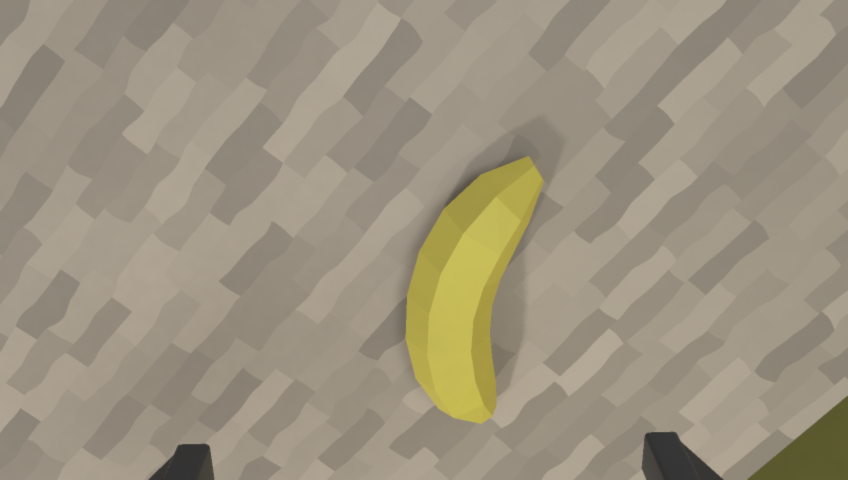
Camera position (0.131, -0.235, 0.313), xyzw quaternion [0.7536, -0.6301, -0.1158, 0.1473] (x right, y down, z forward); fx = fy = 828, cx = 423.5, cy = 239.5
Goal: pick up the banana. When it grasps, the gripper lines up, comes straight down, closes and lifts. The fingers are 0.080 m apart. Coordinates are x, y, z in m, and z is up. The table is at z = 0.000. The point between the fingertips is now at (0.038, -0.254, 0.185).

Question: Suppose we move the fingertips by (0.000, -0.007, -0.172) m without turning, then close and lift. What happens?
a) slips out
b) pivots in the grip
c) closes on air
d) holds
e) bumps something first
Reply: a

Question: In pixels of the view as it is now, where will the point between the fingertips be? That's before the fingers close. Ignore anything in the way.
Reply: (439, 183)

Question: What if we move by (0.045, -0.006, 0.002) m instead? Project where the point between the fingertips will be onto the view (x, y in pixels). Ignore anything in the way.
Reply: (511, 241)

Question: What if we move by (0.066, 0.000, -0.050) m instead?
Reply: (479, 60)
